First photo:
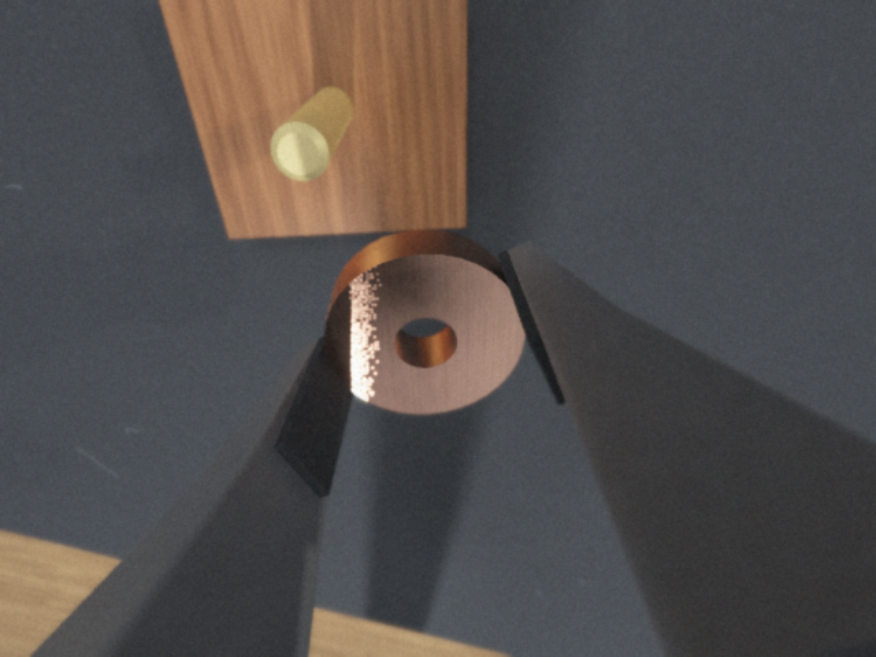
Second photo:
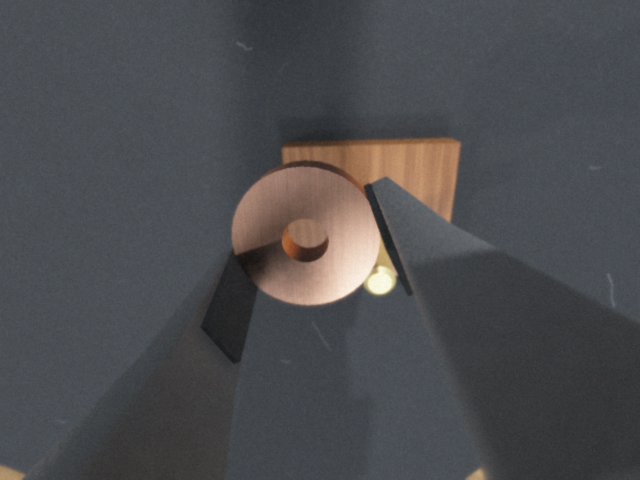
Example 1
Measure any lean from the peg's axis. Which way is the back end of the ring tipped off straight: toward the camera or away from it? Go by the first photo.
The back end is tipped away from the camera.
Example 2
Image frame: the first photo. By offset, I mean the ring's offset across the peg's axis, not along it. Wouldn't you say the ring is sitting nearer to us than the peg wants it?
No
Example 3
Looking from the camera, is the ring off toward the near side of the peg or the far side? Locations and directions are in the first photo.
Far side
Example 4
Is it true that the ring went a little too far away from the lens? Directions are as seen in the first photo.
Yes
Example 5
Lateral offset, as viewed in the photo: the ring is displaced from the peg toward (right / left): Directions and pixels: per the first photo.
Right
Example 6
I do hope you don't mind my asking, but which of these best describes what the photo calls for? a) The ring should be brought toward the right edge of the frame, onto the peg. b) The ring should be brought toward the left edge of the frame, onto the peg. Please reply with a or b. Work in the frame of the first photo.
b
